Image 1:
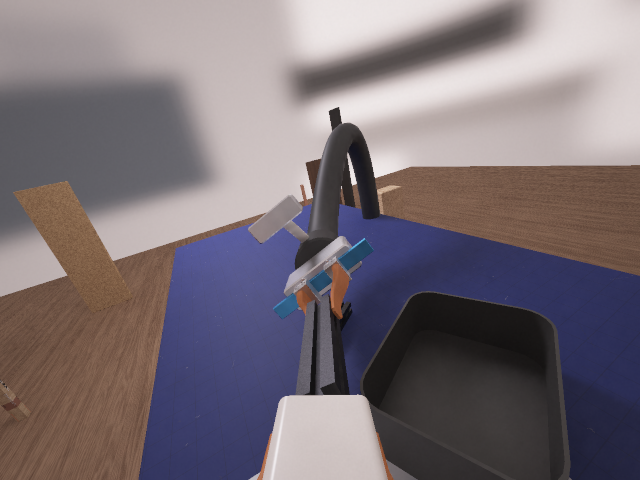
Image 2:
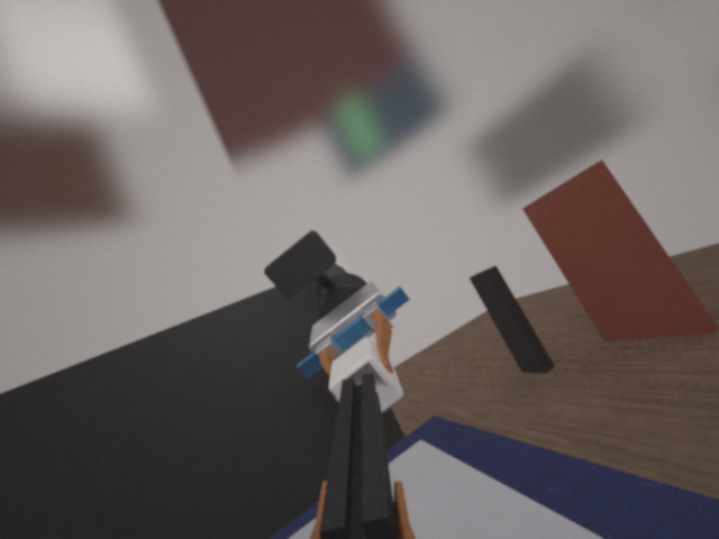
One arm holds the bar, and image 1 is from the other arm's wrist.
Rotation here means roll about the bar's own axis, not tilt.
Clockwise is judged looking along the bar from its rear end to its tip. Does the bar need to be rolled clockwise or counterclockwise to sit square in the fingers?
clockwise

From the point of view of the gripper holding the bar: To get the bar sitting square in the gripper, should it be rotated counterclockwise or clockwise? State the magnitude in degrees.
clockwise, 13 degrees

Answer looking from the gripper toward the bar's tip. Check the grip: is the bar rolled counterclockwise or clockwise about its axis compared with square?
counterclockwise

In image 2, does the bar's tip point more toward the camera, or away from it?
away
